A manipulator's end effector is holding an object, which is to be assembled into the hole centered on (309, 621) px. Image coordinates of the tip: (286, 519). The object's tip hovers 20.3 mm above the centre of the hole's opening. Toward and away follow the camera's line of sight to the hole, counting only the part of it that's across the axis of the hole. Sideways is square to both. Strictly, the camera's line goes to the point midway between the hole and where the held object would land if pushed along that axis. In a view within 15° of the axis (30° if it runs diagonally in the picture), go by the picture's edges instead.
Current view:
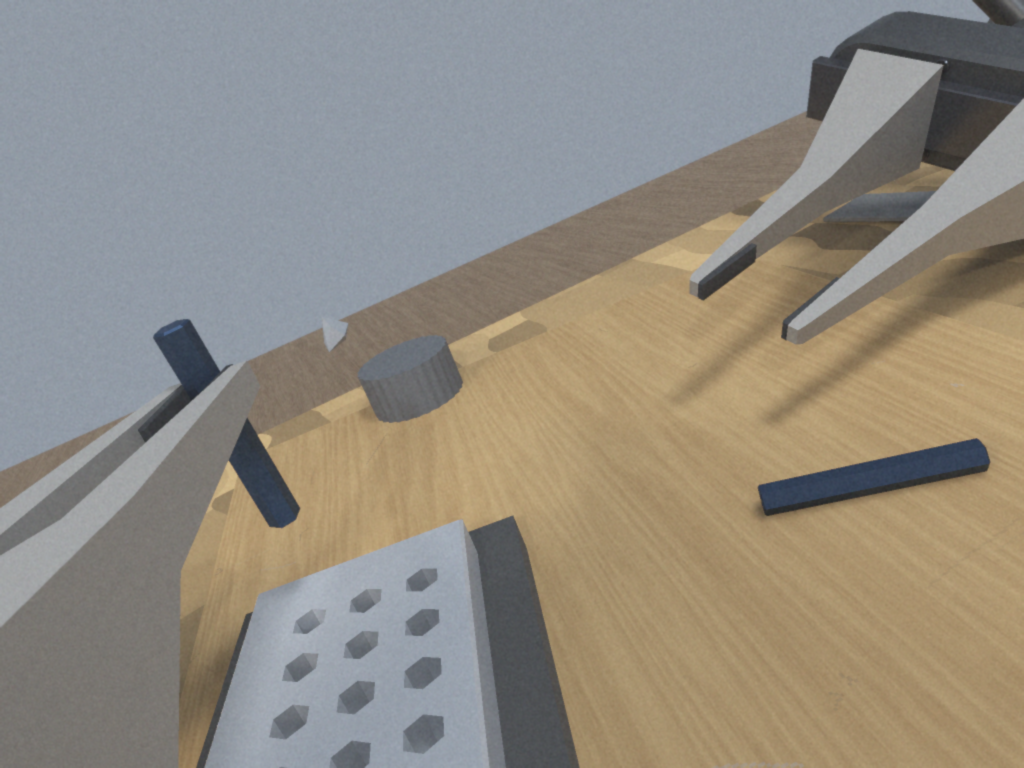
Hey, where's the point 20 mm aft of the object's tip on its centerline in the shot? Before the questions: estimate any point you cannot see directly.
(241, 445)
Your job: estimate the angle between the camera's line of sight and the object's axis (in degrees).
63
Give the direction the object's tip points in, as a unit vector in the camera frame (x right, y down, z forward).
[0.33, 0.84, 0.43]
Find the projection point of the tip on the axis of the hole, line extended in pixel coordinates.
(267, 548)
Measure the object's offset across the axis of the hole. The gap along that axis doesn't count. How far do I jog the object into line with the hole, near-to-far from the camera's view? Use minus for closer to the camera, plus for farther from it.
-8.1 mm
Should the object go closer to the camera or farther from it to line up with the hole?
Closer
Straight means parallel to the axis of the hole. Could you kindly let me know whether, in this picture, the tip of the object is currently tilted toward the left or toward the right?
The tip is tilted toward the right.
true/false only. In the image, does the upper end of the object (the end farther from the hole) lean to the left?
true
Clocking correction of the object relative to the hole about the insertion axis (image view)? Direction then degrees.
CCW 7 deg
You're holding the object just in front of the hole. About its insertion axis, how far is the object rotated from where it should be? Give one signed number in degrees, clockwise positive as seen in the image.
+7°
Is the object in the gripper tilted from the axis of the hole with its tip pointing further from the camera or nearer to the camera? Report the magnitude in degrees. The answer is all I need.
3 degrees further
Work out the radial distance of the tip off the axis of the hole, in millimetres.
10.1
